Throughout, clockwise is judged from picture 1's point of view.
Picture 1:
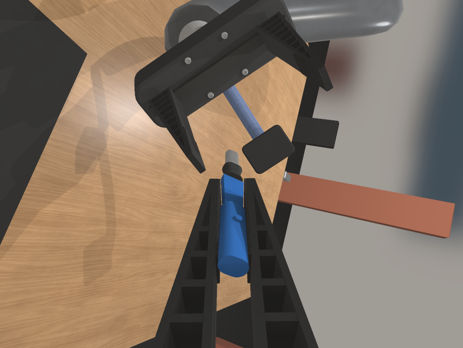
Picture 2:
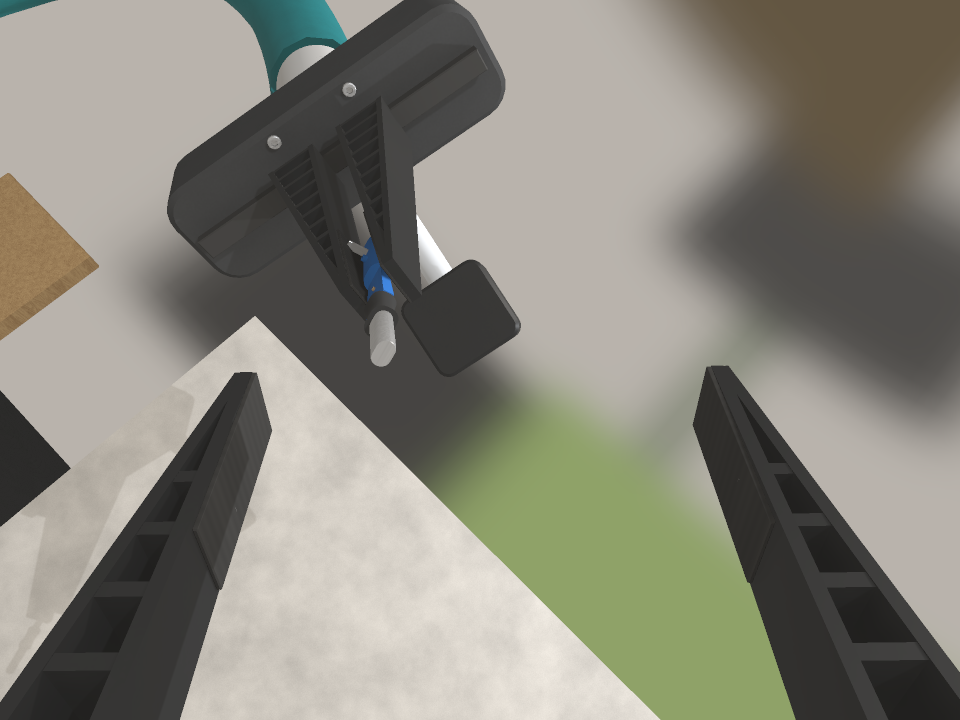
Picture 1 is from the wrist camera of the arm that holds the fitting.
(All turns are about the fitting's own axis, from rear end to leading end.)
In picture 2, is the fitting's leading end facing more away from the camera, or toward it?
toward
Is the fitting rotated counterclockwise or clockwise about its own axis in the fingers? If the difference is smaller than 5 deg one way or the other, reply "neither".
clockwise
